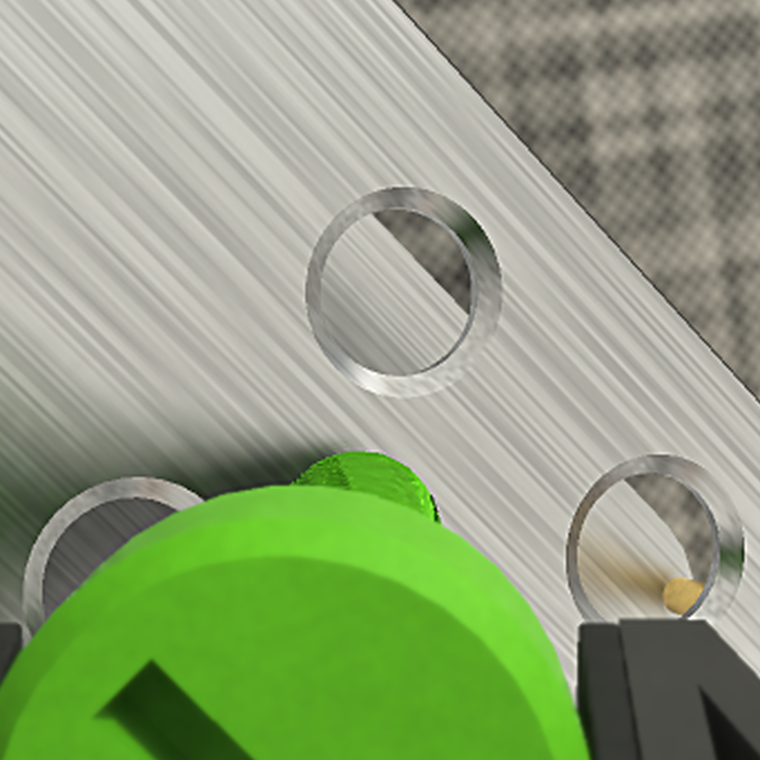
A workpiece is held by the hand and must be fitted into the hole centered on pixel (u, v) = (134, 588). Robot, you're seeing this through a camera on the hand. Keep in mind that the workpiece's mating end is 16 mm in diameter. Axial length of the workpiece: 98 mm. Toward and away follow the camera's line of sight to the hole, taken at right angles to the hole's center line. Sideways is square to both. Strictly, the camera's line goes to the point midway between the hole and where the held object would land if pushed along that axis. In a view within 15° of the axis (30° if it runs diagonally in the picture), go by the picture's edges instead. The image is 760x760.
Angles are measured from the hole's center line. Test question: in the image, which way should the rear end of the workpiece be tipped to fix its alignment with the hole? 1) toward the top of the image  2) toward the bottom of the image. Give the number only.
1

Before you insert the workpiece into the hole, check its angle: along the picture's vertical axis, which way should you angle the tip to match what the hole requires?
Down

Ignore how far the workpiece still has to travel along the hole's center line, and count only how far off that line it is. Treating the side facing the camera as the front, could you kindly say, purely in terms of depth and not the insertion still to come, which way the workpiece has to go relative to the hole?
Toward the front

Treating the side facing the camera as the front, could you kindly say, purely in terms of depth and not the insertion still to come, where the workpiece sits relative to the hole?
Behind it

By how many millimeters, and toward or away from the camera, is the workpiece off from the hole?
17.2 mm away from the camera.

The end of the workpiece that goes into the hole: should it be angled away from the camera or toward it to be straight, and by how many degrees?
Toward the camera, 19°

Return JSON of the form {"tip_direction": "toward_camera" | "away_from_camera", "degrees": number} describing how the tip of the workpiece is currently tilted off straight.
{"tip_direction": "away_from_camera", "degrees": 19}

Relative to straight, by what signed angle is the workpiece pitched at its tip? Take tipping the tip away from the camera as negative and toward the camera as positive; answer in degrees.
-19°

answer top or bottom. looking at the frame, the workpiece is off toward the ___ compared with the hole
top

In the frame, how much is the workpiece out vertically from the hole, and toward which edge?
12.8 mm, toward the top edge
